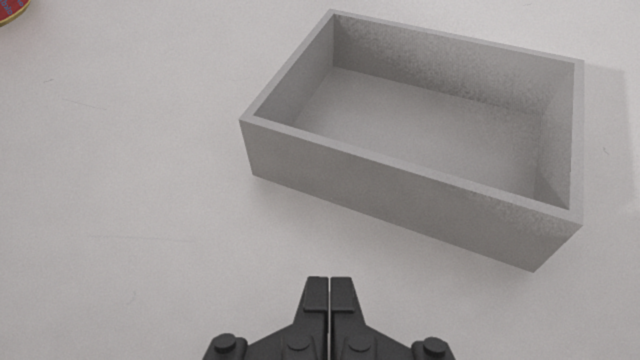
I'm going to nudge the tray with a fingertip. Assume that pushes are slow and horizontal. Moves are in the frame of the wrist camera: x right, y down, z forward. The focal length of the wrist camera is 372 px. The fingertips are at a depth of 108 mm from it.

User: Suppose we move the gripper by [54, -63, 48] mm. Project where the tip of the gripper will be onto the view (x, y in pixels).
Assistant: [454, 120]

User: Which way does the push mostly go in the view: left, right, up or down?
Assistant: up

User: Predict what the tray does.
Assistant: It slides, and turns counterclockwise by about 25° (seen from above).

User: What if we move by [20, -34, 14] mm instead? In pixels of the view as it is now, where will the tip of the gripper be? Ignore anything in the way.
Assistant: [388, 192]

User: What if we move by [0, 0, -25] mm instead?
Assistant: [332, 352]

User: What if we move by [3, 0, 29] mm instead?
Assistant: [336, 286]
